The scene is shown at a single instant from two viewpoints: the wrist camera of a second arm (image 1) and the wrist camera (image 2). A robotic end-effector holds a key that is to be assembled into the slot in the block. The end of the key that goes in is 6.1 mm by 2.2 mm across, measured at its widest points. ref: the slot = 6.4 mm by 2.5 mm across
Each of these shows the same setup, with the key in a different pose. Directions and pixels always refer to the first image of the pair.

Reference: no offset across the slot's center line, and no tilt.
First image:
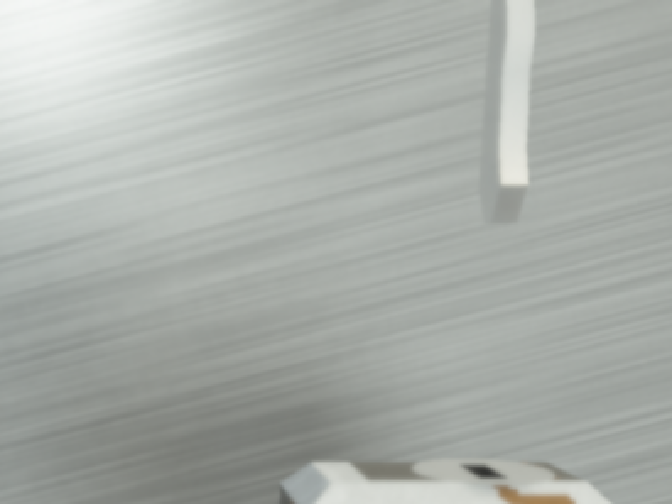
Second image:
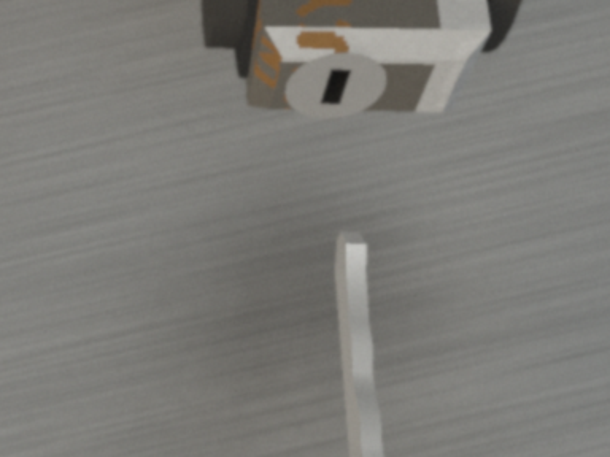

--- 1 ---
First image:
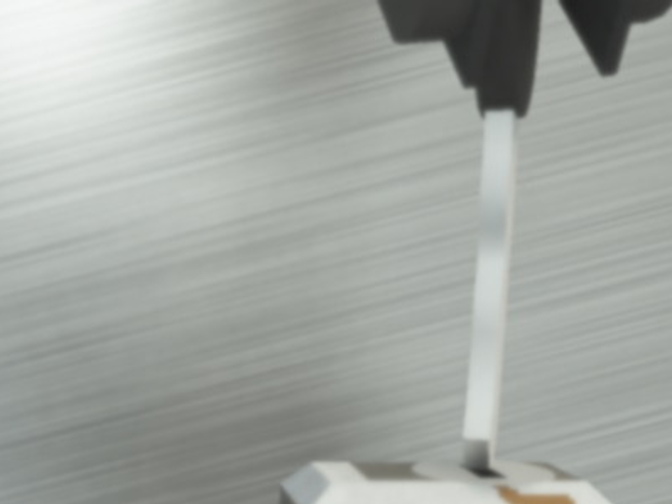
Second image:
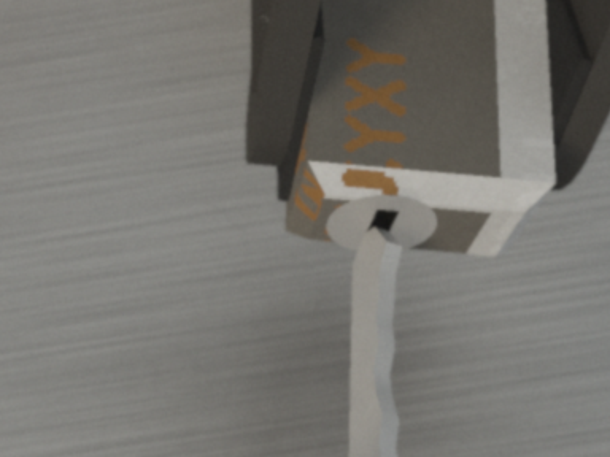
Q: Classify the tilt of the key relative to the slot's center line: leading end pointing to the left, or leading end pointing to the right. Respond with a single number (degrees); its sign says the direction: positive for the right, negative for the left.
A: 0
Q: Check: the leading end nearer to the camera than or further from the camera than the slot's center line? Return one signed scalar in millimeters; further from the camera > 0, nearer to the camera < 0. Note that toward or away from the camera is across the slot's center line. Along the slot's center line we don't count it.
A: 1.4
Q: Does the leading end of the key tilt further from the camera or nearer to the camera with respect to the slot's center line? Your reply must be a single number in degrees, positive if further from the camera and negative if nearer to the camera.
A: 0
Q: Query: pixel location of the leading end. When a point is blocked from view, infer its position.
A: [478, 466]
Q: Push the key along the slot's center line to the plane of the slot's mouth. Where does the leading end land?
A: [477, 468]
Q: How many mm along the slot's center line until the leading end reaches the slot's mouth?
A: 0.1 mm
